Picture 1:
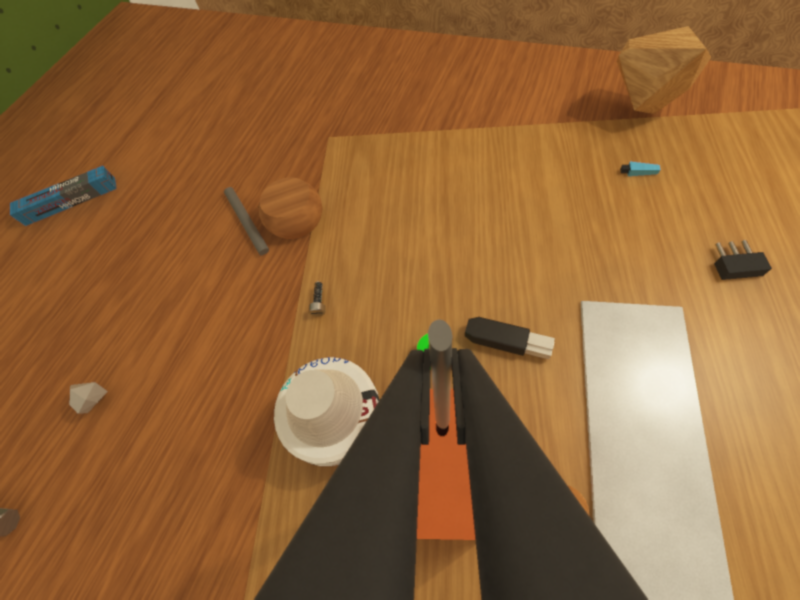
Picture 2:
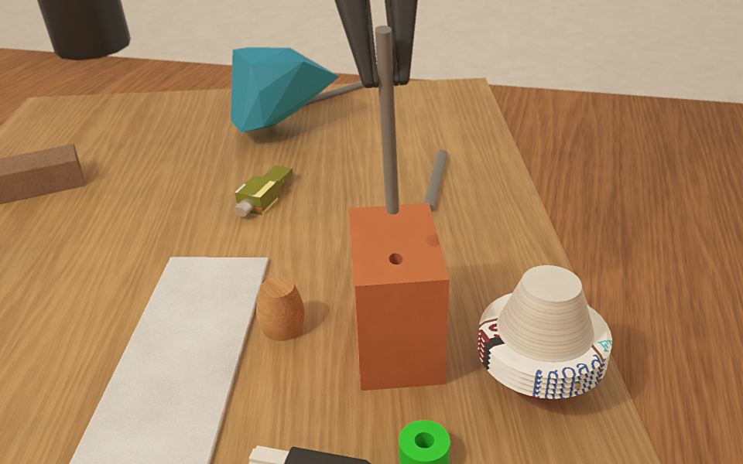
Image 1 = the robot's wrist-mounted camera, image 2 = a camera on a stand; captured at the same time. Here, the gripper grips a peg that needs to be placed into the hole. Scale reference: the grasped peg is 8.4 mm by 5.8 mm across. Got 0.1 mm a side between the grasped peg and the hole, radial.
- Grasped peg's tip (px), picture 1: (442, 417)
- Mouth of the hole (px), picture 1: (442, 426)
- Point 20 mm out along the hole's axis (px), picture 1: (440, 416)
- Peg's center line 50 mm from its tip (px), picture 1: (441, 374)
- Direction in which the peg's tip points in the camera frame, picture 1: [0.09, 0.49, 0.86]
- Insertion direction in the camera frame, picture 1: [0.12, 0.46, 0.88]
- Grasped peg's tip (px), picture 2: (392, 209)
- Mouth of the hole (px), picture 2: (395, 258)
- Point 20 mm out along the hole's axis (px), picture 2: (395, 220)
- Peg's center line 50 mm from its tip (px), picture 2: (386, 99)
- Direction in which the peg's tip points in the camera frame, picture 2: [0.06, 0.81, 0.59]
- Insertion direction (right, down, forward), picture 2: [0.03, 0.83, 0.56]
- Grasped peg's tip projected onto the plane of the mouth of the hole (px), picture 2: (393, 256)
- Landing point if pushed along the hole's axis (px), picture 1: (444, 430)

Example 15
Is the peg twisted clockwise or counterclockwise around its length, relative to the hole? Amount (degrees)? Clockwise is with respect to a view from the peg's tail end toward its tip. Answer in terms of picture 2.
Counterclockwise, 5°

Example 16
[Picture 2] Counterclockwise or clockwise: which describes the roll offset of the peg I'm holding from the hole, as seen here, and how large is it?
Counterclockwise, 5°.

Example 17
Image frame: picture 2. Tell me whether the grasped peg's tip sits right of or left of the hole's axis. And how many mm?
Left, 1.2 mm

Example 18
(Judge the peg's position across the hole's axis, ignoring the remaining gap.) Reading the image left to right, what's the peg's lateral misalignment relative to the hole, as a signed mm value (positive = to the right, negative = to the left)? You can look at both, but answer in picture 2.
-1.2 mm

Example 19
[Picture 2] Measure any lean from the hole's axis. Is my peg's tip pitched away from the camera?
Yes.

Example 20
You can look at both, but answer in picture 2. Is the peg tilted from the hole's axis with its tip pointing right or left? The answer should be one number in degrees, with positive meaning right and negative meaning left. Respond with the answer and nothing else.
2

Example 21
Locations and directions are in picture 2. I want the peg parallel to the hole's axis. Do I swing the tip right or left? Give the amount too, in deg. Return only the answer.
Left, 2°

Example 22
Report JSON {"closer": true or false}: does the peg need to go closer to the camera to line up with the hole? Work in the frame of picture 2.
{"closer": true}

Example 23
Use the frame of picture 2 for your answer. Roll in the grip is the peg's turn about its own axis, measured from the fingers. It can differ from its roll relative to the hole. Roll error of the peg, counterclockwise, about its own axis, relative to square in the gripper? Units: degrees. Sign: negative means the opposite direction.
5

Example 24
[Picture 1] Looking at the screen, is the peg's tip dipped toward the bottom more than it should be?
Yes

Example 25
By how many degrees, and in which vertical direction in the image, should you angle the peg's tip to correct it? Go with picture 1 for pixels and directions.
2° up
